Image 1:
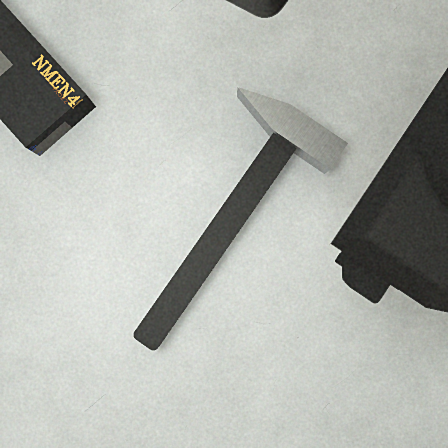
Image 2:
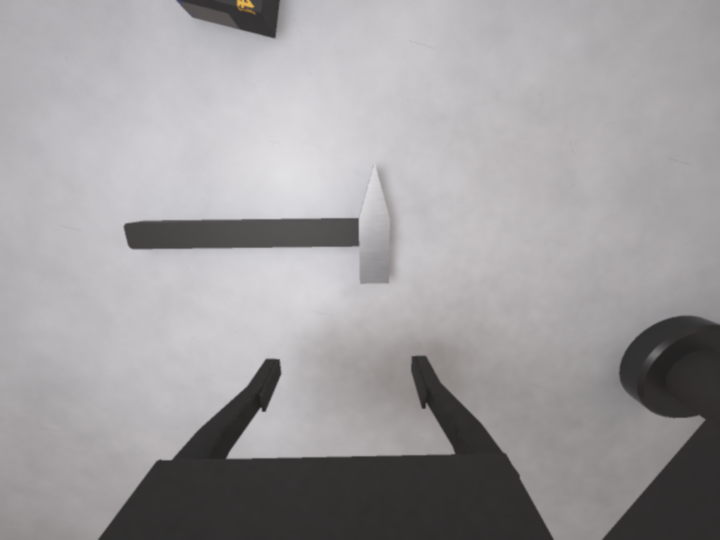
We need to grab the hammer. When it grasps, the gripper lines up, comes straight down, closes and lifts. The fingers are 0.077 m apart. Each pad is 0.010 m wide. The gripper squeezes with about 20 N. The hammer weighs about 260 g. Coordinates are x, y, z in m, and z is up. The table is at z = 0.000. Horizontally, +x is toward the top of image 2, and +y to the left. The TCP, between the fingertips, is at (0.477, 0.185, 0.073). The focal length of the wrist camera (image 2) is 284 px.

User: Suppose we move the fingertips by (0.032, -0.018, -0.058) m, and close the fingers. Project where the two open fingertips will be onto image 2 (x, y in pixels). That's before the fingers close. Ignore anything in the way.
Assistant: (321, 283) and (423, 281)

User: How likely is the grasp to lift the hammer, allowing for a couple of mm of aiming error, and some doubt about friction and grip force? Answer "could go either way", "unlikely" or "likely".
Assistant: likely

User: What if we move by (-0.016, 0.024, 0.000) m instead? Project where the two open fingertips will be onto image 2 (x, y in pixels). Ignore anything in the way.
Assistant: (242, 389) and (369, 386)

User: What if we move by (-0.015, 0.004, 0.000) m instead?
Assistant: (276, 388) and (403, 385)

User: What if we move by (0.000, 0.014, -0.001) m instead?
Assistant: (257, 364) and (386, 362)

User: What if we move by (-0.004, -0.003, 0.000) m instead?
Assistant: (286, 371) and (415, 368)

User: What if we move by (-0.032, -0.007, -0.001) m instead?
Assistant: (297, 409) and (420, 406)

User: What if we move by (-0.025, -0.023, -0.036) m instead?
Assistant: (327, 366) and (431, 364)

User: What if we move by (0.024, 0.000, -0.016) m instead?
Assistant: (284, 317) and (408, 314)

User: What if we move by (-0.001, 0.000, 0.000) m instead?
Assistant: (281, 367) and (411, 364)
